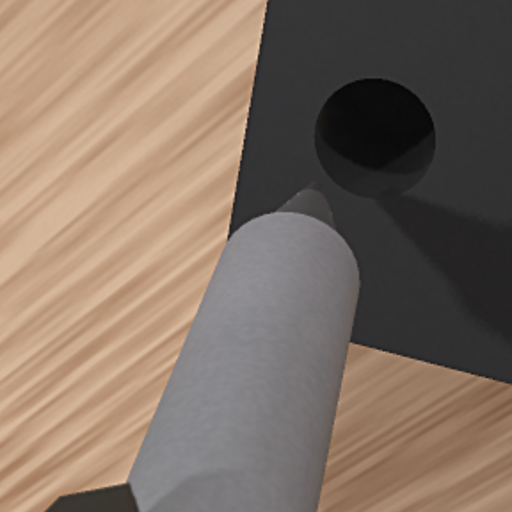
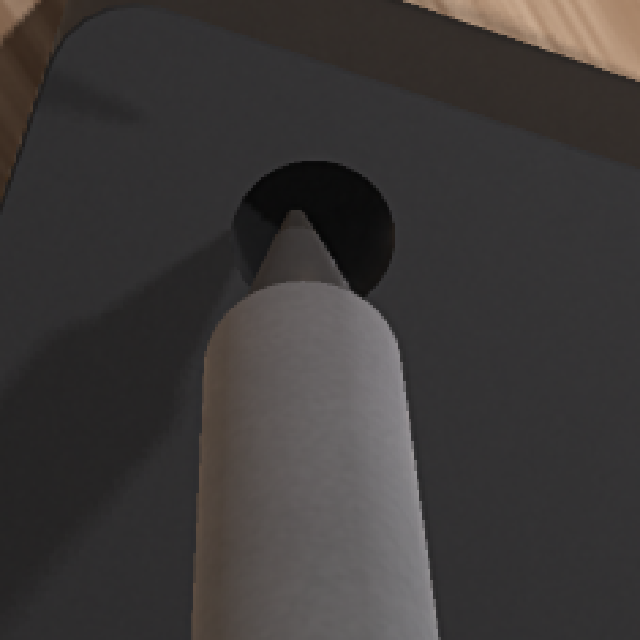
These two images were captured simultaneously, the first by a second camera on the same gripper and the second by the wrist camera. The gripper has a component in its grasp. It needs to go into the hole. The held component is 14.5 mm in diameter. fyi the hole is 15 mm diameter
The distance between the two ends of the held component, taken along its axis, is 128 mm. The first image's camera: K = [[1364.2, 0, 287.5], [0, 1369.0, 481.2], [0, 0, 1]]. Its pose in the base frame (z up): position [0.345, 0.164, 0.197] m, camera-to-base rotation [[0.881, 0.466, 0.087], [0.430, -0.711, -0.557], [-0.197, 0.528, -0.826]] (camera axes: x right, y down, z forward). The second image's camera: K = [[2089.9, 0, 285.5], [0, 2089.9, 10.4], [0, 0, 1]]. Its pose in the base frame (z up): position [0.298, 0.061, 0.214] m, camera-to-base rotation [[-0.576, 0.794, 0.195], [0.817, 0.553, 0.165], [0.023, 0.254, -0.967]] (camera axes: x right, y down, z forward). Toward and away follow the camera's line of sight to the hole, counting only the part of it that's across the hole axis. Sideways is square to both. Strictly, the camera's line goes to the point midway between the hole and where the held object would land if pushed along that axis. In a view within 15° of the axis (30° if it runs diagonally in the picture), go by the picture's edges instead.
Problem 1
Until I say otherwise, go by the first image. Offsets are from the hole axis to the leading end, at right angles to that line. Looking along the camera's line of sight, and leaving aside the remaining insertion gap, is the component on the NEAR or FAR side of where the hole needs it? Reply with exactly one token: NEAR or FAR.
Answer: FAR
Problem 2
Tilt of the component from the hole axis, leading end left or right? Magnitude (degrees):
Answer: 3.9° left
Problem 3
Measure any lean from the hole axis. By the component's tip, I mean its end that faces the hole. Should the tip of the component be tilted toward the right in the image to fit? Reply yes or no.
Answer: yes
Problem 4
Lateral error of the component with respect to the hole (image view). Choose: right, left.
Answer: Left
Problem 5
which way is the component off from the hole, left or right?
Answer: left
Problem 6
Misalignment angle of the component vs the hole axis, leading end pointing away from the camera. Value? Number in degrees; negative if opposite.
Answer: 1.9
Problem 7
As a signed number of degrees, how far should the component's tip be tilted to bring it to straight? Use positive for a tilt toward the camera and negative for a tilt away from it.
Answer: +1.9°
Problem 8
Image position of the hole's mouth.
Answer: [374, 139]
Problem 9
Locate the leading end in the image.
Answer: [316, 186]
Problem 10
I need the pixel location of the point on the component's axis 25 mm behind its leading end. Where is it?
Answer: [290, 272]
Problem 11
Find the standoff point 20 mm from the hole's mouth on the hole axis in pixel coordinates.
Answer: [348, 198]
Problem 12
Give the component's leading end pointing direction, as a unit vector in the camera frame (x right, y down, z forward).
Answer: [0.12, -0.53, 0.84]
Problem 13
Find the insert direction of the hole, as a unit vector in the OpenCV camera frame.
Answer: [0.20, -0.53, 0.83]
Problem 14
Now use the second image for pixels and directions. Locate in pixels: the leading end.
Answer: [295, 216]
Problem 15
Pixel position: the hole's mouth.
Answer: [313, 238]
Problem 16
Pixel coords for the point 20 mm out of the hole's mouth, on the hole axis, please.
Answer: [321, 326]
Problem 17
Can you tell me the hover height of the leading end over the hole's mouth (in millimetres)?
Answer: 9.8
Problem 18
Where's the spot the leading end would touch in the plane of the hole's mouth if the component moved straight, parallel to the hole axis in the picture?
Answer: [292, 178]
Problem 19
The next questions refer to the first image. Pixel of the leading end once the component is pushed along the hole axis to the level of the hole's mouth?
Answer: [330, 159]
